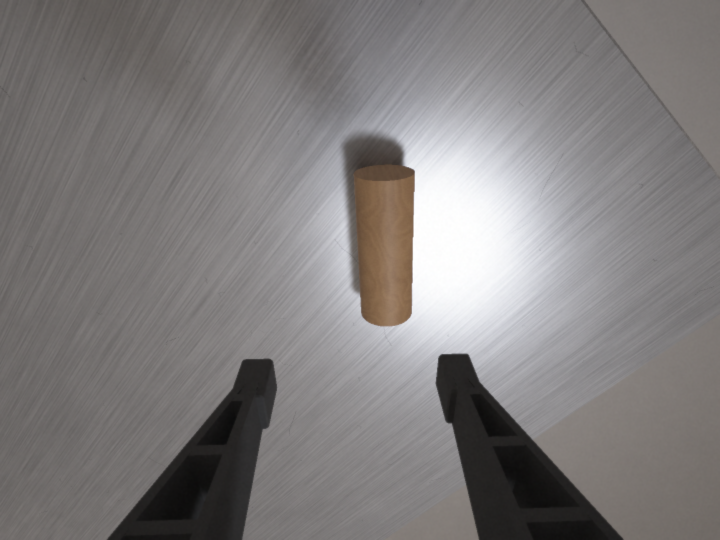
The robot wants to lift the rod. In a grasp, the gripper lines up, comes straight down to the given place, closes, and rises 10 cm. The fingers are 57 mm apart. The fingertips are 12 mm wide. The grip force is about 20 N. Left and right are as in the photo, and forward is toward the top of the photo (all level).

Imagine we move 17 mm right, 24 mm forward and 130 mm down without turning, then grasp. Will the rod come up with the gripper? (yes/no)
yes

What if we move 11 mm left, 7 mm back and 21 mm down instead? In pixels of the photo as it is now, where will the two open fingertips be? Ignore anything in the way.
(259, 351) and (399, 347)

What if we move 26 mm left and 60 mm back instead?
(228, 481) and (362, 476)

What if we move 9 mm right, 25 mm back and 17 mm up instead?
(302, 461) and (466, 456)

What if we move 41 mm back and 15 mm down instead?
(291, 419) and (421, 415)

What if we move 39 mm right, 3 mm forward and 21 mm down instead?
(382, 327) and (524, 324)

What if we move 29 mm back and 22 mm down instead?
(290, 389) and (420, 385)

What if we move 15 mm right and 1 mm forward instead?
(319, 372) and (480, 367)

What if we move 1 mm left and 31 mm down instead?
(284, 322) and (419, 318)
